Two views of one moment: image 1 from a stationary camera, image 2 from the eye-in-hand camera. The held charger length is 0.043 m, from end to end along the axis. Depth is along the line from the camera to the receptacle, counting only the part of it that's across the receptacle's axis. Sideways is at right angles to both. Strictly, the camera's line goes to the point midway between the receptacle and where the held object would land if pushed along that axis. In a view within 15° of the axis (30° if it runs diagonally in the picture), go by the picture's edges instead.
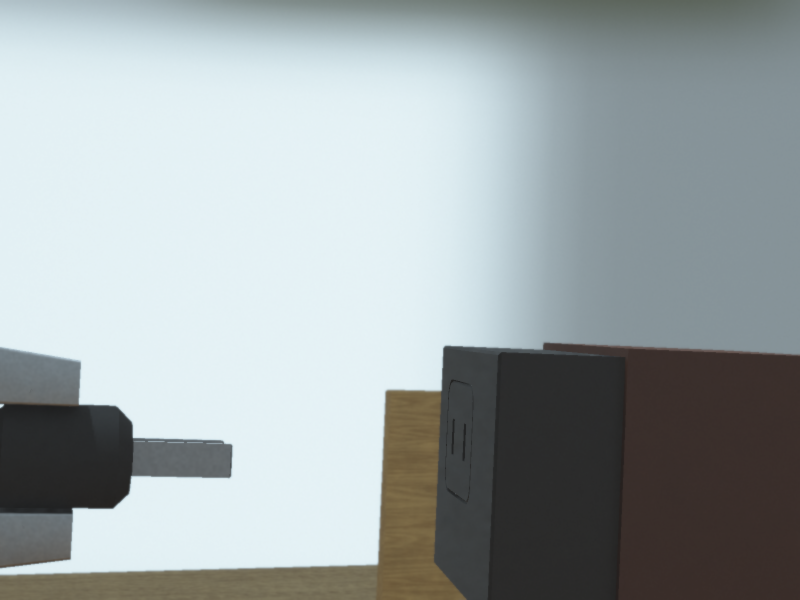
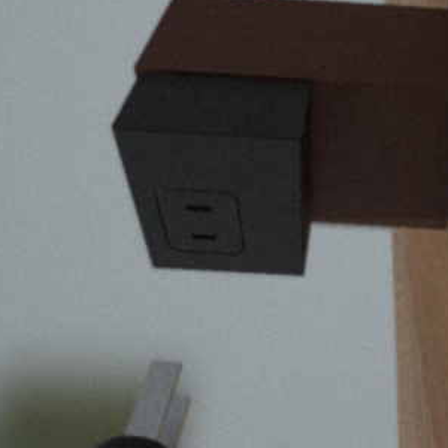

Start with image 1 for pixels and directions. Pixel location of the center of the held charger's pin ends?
(227, 458)
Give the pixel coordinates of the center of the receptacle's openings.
(458, 439)
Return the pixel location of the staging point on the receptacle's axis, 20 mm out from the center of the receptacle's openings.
(356, 436)
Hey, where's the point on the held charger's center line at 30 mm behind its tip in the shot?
(64, 454)
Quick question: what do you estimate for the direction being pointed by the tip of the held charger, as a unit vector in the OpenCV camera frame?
[0.97, 0.05, 0.25]
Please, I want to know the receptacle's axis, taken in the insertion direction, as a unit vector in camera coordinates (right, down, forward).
[0.99, 0.05, 0.13]
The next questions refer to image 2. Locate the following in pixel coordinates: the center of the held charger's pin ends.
(172, 379)
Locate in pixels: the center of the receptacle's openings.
(201, 223)
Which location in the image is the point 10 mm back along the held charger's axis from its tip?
(157, 425)
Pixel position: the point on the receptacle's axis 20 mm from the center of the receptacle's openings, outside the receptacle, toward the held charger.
(182, 286)
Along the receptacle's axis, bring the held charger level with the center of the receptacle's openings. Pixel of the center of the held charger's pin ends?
(217, 218)
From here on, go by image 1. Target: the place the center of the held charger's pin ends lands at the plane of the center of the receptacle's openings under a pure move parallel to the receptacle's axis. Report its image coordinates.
(459, 465)
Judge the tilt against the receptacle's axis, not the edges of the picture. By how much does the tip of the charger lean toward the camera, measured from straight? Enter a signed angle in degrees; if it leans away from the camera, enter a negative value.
-7°
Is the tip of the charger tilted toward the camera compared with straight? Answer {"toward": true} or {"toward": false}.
{"toward": false}
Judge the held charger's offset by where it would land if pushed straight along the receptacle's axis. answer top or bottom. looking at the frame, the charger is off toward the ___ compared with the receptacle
bottom
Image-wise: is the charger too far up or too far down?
Too far down
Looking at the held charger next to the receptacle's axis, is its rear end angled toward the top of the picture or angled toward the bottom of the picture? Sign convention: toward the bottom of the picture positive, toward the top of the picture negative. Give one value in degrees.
0
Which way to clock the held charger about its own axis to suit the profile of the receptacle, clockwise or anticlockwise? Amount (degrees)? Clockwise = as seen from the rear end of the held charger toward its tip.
clockwise, 2°
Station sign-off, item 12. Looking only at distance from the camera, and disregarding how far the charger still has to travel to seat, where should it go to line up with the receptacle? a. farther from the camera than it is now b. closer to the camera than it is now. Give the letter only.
a
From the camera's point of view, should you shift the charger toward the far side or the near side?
The far side
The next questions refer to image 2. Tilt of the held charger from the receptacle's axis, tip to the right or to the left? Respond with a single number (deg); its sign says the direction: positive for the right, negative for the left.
2
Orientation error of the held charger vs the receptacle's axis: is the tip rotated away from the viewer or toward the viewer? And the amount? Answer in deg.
away, 7°
